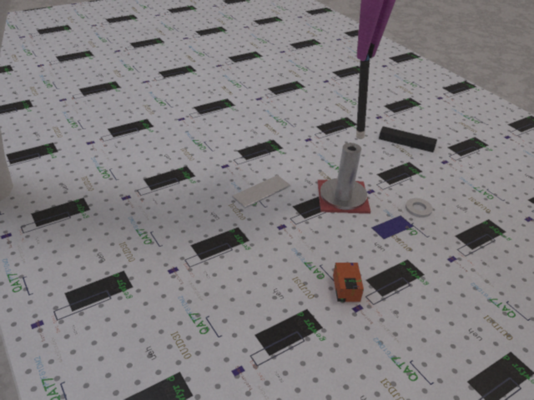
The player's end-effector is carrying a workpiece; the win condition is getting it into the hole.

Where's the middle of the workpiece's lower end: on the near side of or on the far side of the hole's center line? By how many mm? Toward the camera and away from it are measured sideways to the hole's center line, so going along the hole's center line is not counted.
Can't tell exactly from this view: somewhere between 8 mm to the far side and 18 mm to the far side. A closer look or another angle would help.
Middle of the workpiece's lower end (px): [360, 137]
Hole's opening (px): [352, 147]
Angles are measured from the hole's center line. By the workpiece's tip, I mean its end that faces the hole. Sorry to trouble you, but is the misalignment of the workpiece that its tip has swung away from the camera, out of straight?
Yes
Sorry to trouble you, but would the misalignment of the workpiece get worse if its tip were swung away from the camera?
Yes
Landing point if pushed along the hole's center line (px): [358, 144]
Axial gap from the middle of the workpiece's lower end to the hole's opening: 11 mm
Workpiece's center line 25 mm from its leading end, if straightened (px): [363, 119]
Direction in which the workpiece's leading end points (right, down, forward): [0.08, 0.69, 0.72]
